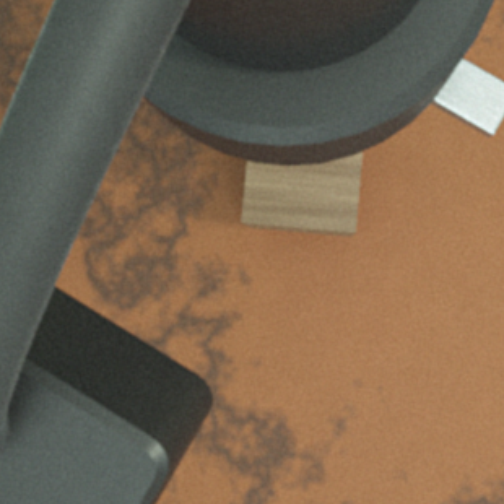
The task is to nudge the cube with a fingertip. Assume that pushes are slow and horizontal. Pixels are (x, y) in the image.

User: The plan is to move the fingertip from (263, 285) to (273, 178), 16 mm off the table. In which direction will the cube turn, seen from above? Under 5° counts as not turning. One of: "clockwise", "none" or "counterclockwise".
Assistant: clockwise
